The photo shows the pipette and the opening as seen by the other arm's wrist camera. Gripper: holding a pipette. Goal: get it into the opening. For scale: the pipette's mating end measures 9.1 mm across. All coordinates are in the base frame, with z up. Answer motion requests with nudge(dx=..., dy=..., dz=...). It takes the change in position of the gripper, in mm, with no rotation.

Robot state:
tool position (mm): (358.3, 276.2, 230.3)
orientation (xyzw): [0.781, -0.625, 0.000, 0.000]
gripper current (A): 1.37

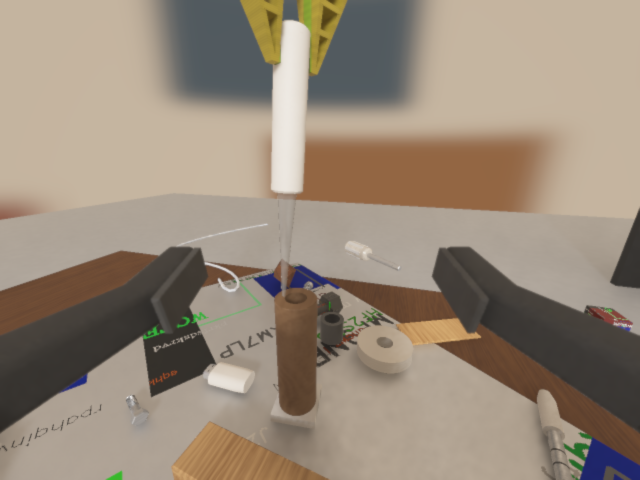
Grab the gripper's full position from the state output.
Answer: (358.3, 276.2, 230.3)
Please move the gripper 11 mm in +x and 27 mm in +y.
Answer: nudge(dx=11.0, dy=27.0, dz=0.0)
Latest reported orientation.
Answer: [0.781, -0.625, 0.000, 0.000]
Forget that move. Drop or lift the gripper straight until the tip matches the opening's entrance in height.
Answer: nudge(dx=0.0, dy=0.0, dz=-4.4)
